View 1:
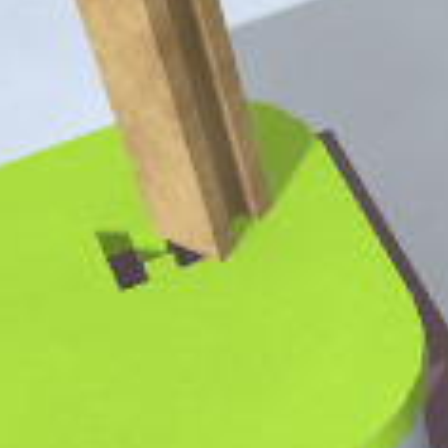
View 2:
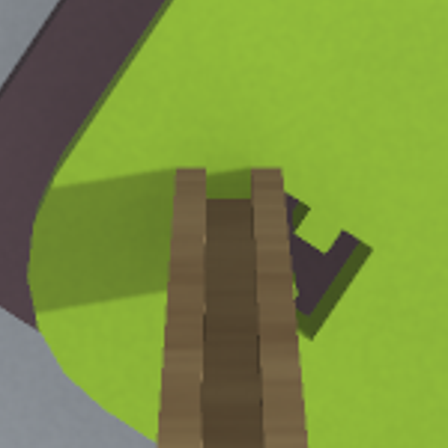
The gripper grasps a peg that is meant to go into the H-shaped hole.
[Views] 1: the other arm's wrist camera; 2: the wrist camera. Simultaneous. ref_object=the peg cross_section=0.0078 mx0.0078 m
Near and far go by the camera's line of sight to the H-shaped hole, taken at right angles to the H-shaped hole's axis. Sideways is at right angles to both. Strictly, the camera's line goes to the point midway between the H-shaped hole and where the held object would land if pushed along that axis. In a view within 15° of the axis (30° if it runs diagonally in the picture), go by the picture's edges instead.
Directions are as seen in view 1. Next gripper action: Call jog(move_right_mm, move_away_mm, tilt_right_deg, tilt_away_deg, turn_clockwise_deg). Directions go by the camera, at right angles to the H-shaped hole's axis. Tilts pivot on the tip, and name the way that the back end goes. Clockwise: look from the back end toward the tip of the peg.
jog(-6.0, -0.5, 0, 0, 34)
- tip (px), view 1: [213, 219]
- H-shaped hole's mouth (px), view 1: [151, 243]
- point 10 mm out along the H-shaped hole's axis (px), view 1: [125, 168]
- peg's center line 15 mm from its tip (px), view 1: [178, 103]
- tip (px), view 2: [229, 220]
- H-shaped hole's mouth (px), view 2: [295, 264]
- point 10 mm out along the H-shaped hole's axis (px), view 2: [302, 328]
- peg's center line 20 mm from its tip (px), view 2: [230, 350]
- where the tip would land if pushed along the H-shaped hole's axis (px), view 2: [229, 219]
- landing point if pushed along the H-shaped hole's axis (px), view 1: [213, 220]
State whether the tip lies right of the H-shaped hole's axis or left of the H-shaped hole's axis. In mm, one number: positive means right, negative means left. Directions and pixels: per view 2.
-4.7
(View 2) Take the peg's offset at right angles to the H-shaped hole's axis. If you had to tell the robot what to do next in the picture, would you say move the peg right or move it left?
I'd say move it right.
